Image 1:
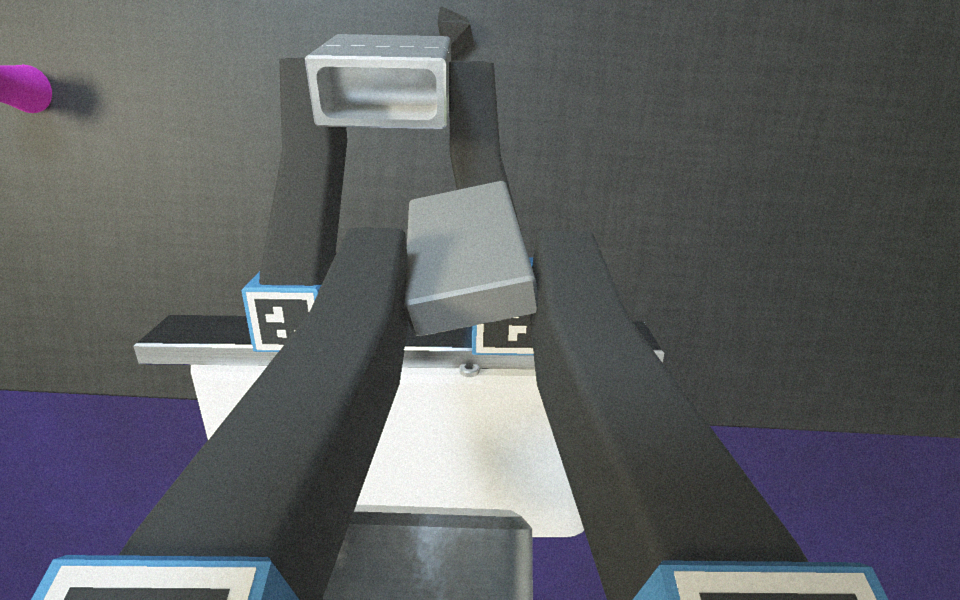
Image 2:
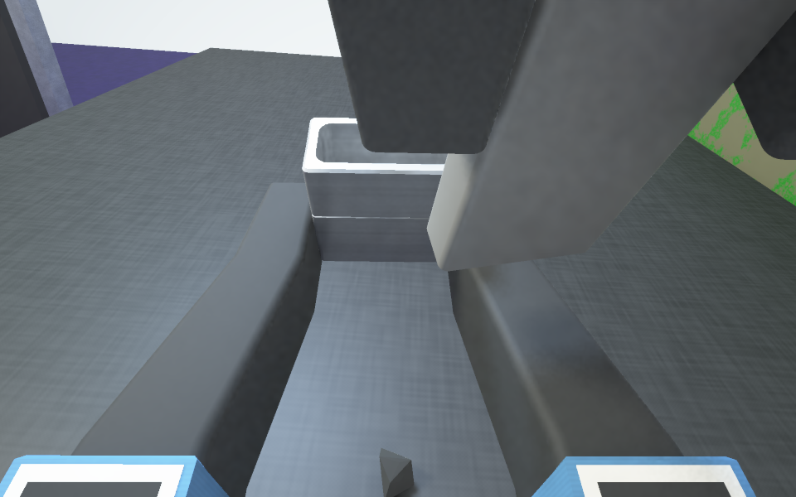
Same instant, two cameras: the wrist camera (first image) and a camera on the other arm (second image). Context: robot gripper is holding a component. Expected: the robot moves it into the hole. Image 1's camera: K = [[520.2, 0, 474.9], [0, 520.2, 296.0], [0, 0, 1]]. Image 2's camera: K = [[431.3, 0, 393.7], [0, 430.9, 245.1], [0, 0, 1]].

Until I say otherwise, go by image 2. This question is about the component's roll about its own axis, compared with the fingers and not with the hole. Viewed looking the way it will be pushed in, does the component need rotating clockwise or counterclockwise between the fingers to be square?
clockwise
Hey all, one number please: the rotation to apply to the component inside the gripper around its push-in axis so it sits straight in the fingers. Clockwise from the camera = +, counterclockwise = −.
12°
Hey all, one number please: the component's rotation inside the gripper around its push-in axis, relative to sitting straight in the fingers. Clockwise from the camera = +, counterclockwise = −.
-12°
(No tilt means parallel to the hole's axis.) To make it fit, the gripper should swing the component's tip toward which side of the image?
Right
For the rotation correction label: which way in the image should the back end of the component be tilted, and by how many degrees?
Left, 5°
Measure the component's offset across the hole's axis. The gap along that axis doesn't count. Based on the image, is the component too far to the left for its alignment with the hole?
No
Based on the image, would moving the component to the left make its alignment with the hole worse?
No
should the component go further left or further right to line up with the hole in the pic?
further left
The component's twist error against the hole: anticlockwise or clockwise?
The twist error is anticlockwise.
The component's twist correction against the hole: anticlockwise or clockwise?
The twist correction is clockwise.
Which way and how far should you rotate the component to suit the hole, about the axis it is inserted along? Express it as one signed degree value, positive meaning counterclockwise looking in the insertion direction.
-12°
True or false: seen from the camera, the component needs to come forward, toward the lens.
False
